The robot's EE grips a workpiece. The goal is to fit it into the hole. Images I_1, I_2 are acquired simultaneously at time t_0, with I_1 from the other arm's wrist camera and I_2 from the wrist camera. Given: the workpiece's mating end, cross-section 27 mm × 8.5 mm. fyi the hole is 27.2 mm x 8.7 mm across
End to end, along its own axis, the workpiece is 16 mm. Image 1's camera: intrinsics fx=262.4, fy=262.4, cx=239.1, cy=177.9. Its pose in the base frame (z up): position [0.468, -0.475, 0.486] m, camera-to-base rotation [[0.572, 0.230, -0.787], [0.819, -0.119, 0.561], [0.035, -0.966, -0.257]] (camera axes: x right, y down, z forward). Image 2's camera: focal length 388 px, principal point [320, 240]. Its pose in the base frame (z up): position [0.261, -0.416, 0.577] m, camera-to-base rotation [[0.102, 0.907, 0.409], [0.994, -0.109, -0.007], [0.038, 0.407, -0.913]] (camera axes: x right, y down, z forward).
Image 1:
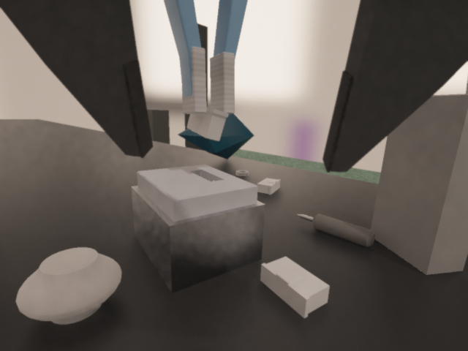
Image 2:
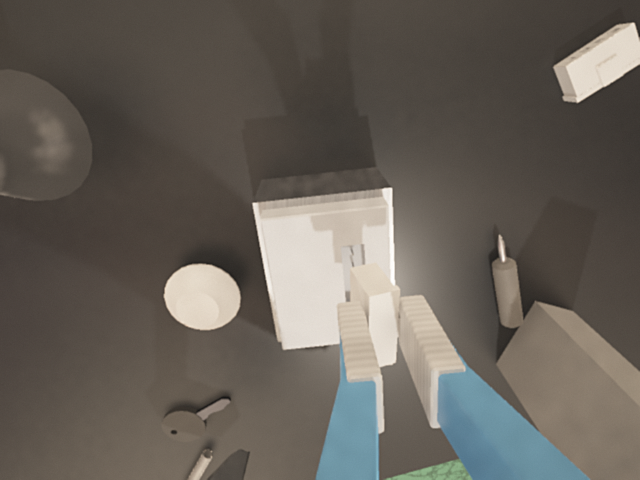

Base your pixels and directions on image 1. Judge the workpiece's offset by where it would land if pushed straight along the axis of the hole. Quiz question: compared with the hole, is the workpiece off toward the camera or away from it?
Away from it

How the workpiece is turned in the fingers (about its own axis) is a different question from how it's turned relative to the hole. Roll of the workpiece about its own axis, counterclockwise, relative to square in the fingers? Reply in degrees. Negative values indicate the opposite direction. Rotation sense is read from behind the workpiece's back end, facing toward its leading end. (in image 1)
-1

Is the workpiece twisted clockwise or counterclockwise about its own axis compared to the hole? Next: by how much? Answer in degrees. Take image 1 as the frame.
clockwise, 1°

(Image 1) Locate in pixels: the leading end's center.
[202, 134]

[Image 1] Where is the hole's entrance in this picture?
[206, 175]

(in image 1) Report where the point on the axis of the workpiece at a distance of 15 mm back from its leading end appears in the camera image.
[209, 108]

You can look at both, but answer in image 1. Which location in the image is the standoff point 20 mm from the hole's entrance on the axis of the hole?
[206, 140]

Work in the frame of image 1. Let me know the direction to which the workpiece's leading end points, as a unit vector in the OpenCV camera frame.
[-0.30, 0.93, 0.21]

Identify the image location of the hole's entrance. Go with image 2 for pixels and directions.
[354, 277]

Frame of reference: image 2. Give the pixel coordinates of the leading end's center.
[362, 299]

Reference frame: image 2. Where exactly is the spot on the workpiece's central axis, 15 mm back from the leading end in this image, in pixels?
[382, 330]

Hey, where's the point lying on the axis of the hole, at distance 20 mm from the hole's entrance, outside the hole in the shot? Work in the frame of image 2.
[362, 307]

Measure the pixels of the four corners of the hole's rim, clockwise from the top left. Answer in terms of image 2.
[340, 246], [364, 243], [368, 306], [346, 308]

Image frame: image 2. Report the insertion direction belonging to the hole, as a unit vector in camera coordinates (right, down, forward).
[-0.04, -0.41, 0.91]

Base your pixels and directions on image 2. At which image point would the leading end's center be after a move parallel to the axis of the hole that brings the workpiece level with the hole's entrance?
[354, 265]

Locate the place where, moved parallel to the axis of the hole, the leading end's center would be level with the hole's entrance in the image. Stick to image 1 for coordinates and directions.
[202, 173]
